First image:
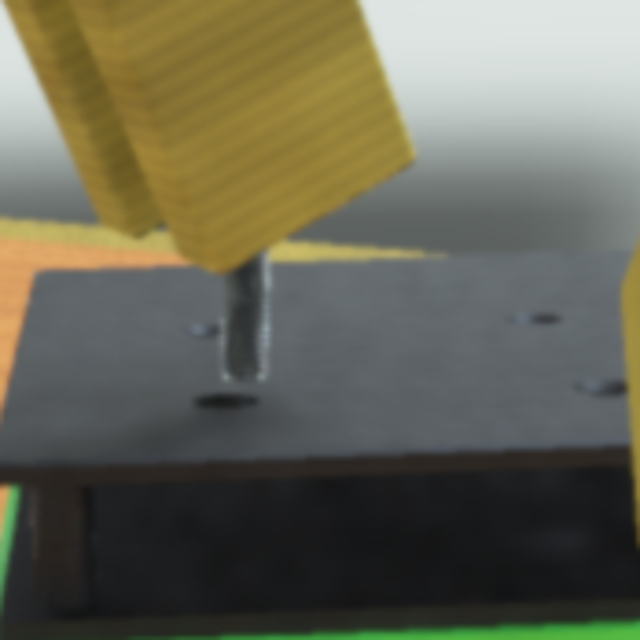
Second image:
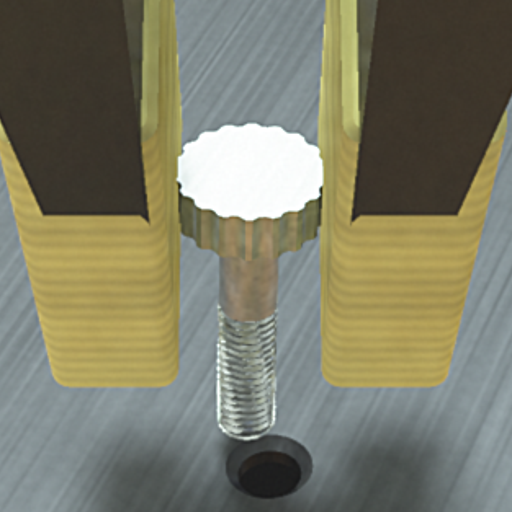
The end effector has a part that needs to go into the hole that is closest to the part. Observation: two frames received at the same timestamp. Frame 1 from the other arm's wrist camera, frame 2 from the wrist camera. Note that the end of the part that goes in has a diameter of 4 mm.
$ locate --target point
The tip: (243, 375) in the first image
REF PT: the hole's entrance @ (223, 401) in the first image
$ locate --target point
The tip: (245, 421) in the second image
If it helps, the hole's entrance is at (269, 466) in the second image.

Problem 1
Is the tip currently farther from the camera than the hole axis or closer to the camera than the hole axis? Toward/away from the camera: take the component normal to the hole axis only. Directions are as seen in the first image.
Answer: Farther

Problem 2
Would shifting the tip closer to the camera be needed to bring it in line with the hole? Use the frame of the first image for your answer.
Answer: Yes

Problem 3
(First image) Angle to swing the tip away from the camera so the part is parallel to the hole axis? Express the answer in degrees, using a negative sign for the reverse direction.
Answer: -2

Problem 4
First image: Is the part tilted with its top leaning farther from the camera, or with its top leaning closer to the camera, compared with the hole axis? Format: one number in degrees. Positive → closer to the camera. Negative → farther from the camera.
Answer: 2

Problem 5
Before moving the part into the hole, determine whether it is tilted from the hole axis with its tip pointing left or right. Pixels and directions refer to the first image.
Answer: Left

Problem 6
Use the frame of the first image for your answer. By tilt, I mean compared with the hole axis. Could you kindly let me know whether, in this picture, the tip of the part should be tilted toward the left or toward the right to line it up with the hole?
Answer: The tip should be tilted toward the right.
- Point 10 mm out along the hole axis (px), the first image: (220, 285)
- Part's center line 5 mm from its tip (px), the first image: (245, 318)
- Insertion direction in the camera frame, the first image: [0.03, 0.96, 0.29]
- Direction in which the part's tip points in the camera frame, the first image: [-0.02, 0.94, 0.33]
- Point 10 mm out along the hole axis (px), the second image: (263, 363)
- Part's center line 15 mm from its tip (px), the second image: (249, 256)
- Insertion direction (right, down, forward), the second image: [0.04, 0.70, 0.71]
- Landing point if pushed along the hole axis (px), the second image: (247, 438)
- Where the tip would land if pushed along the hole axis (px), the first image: (244, 394)

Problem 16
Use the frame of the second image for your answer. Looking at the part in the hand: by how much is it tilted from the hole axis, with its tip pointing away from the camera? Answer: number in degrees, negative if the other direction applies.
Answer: -2

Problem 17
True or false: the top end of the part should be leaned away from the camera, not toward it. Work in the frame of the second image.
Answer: False
